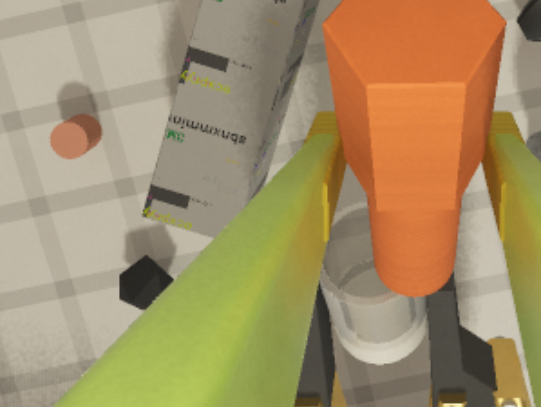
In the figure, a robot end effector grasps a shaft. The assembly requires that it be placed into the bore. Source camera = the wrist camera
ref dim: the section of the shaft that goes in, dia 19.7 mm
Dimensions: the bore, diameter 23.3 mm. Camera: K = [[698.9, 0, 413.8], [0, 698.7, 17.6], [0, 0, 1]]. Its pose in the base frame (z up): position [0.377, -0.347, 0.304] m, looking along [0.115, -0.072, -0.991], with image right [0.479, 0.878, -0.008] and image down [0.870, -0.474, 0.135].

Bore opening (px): (369, 250)
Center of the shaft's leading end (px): (414, 255)
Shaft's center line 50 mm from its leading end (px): (414, 147)
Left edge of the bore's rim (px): (322, 258)
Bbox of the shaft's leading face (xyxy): [373, 217, 455, 296]
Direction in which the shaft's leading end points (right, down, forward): [0.00, 0.66, 0.75]
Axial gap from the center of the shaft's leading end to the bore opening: 1.6 mm
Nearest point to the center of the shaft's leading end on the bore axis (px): (368, 247)
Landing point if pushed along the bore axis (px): (414, 258)
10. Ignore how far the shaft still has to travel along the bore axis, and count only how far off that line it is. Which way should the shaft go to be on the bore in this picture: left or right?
left
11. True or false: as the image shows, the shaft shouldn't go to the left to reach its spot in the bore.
False
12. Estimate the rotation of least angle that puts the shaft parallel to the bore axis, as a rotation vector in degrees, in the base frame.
[0, -2, 2]
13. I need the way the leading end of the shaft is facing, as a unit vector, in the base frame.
[0.66, -0.37, -0.65]
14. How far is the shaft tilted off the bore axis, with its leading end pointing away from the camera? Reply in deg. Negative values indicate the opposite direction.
2
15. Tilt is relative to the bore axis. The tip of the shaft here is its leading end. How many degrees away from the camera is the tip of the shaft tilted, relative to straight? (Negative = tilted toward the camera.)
2°
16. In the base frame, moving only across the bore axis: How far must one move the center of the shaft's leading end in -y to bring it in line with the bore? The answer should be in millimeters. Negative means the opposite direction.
9.2
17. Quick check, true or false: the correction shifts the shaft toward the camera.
False
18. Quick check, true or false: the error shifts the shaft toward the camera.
True
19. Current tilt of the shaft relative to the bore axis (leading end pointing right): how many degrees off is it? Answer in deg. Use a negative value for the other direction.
-2
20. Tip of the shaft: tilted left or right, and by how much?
Left by 2°
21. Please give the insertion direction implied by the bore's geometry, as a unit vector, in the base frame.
[0.70, -0.34, -0.63]
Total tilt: 3 deg
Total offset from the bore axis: 11.3 mm
